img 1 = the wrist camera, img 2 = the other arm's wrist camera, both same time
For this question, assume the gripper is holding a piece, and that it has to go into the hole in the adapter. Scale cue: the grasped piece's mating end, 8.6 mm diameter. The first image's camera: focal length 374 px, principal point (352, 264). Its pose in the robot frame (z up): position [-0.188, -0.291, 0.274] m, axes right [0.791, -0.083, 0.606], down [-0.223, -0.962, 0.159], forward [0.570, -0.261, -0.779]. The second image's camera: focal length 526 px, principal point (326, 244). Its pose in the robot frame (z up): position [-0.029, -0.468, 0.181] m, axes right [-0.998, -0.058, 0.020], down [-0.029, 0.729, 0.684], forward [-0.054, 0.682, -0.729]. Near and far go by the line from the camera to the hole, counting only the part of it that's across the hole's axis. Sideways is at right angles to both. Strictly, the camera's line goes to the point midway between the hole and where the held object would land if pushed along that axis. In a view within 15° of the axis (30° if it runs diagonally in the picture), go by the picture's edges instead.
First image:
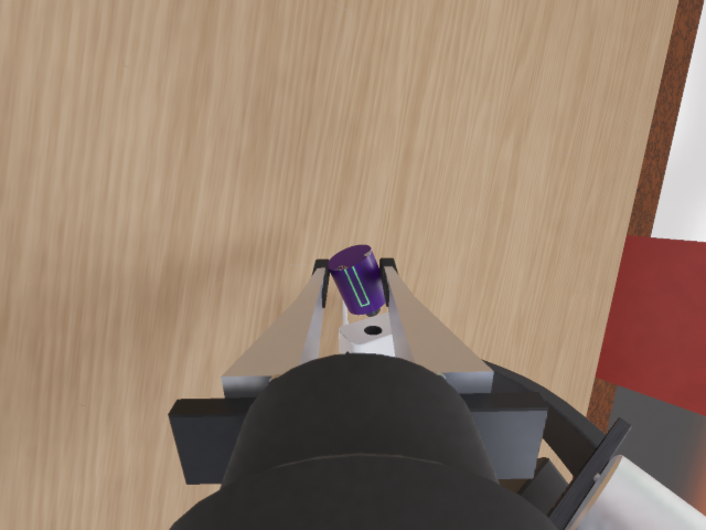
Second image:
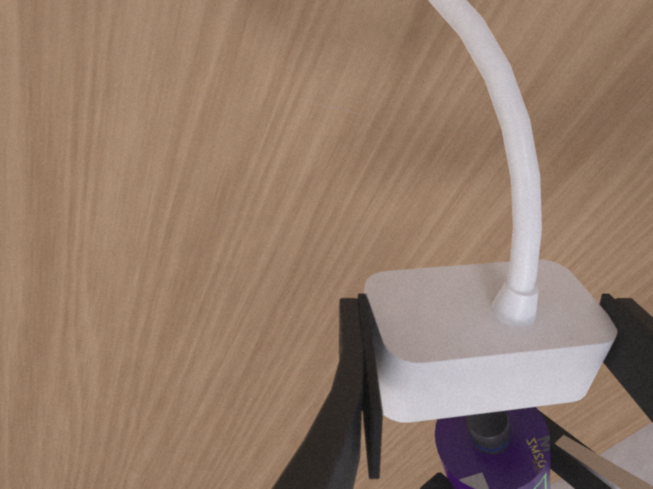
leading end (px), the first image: (373, 311)
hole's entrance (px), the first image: (373, 330)
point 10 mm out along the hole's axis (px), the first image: (373, 314)
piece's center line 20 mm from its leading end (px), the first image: (360, 282)
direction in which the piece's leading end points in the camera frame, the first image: [0.37, 0.83, 0.43]
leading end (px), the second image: (487, 418)
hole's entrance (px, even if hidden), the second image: (492, 371)
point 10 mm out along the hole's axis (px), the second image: (481, 403)
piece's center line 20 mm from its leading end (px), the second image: (494, 457)
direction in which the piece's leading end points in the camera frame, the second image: [-0.29, -0.68, -0.67]
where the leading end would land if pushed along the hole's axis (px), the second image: (501, 377)
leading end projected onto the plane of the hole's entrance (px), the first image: (373, 332)

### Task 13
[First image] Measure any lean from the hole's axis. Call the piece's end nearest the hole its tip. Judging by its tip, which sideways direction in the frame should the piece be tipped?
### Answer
Left

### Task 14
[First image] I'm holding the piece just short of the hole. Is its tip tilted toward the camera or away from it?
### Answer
Away from the camera.

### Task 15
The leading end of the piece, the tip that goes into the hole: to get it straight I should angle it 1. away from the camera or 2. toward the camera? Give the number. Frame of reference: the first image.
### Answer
2

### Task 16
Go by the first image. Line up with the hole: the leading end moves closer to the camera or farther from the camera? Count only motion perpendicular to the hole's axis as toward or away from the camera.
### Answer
farther

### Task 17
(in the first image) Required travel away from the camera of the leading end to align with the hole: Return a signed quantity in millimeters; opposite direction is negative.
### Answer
2.1
